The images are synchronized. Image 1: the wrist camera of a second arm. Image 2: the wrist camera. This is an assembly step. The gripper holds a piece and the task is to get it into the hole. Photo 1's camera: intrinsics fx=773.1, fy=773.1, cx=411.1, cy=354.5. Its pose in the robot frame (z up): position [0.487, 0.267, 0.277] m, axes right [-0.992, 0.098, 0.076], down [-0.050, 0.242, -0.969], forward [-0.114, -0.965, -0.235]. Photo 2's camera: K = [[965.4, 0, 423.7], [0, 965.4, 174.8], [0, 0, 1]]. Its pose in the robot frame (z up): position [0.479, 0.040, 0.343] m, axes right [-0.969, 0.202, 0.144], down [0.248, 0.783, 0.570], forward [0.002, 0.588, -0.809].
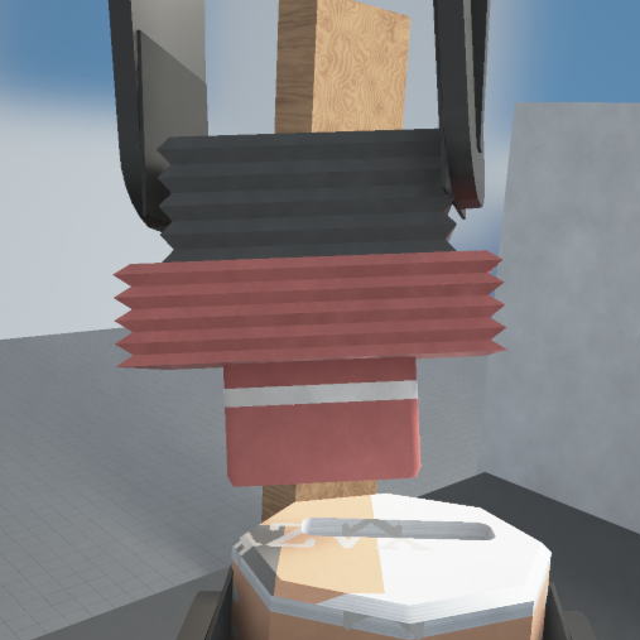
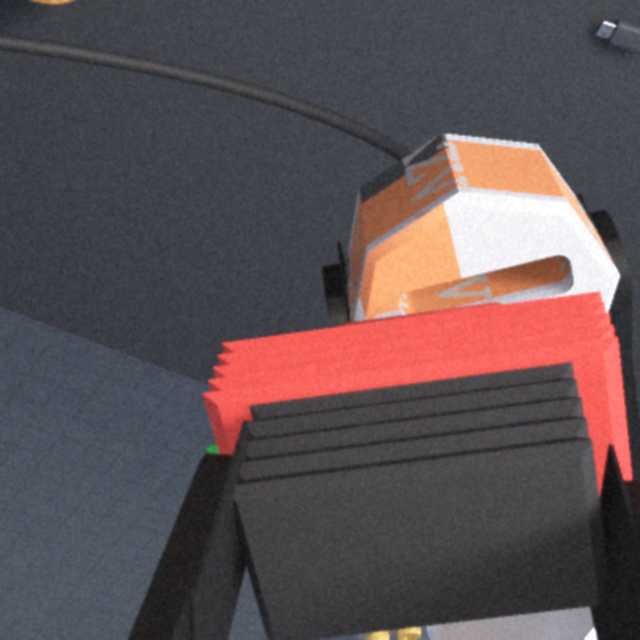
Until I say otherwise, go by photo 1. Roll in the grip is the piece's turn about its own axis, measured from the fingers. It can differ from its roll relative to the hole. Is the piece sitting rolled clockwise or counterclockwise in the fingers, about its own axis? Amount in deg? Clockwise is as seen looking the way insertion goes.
13° counterclockwise

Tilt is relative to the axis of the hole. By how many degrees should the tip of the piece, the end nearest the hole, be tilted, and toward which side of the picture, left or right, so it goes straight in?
6° to the left

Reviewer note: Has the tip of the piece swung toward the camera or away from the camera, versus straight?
The tip has swung 9° toward the camera.

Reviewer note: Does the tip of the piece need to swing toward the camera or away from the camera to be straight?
The tip needs to swing 9° away from the camera.

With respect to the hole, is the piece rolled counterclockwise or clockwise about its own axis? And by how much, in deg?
3° clockwise

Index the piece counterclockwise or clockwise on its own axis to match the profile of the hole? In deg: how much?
3° counterclockwise

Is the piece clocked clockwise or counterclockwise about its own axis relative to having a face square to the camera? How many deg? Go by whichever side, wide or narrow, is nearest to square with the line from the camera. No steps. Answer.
4° clockwise

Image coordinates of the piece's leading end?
(325, 479)

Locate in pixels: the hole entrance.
(398, 528)

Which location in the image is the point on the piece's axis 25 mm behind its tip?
(319, 319)

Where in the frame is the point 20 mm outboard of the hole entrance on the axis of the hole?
(406, 404)

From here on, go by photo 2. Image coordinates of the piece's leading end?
(424, 331)

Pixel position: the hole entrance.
(487, 292)

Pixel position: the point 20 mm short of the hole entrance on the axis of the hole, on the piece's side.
(510, 367)

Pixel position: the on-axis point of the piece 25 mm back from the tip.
(423, 421)

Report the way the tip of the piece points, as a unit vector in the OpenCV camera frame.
[0.01, -0.35, 0.94]

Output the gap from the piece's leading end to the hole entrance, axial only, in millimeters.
7.3

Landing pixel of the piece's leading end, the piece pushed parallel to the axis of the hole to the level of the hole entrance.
(419, 305)

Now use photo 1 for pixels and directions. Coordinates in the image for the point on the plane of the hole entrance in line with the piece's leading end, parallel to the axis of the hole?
(323, 524)

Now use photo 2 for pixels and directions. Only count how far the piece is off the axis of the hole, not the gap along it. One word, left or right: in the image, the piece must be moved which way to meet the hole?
right

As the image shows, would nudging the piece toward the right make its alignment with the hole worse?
No
